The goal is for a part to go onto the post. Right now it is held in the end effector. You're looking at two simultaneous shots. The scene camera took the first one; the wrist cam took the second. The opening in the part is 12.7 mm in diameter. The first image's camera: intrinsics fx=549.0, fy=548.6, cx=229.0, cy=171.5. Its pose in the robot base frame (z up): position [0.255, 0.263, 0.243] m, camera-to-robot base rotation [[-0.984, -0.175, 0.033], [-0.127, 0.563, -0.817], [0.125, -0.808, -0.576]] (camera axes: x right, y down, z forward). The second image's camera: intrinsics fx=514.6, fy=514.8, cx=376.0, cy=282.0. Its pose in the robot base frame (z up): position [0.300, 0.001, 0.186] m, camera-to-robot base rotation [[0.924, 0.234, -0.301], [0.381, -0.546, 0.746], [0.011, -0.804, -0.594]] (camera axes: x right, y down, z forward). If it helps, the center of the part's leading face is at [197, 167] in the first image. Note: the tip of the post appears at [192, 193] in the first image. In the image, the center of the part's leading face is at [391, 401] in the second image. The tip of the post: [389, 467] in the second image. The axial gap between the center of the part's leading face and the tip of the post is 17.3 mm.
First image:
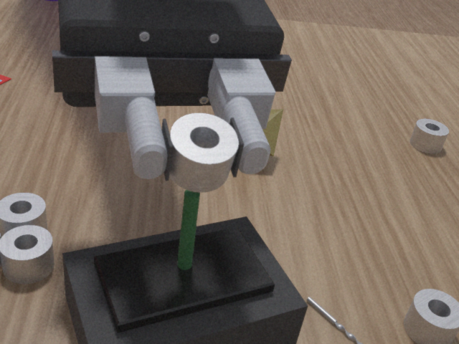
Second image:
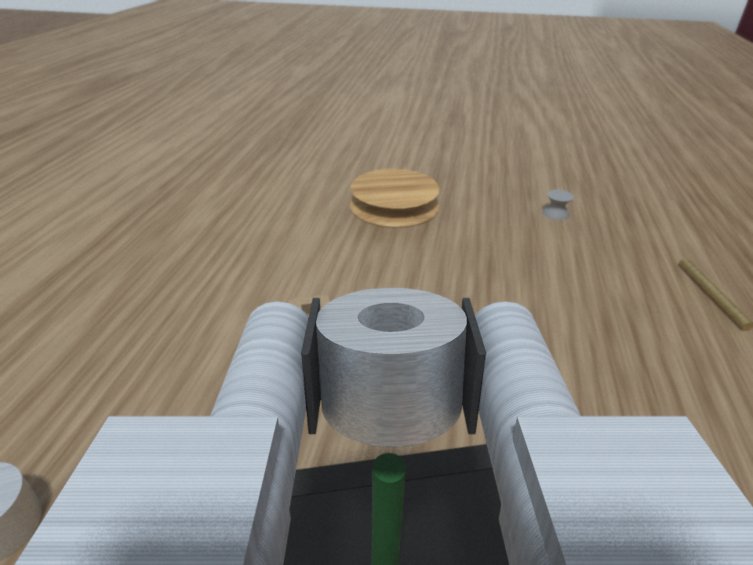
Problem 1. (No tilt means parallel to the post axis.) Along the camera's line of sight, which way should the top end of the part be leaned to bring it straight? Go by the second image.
Toward the camera

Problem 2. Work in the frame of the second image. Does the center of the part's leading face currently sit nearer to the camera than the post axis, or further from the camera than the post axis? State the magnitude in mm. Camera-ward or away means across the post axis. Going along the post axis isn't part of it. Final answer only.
3.6 mm further

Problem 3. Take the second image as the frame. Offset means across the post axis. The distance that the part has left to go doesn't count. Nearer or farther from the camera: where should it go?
nearer

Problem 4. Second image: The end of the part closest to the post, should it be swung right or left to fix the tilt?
It should be swung left.
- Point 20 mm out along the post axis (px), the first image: [196, 157]
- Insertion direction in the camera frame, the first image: [-0.12, 0.81, 0.58]
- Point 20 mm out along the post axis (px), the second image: [391, 406]
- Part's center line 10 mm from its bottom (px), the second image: [391, 358]
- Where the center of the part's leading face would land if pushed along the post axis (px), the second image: [389, 453]
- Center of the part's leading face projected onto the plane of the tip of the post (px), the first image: [193, 197]
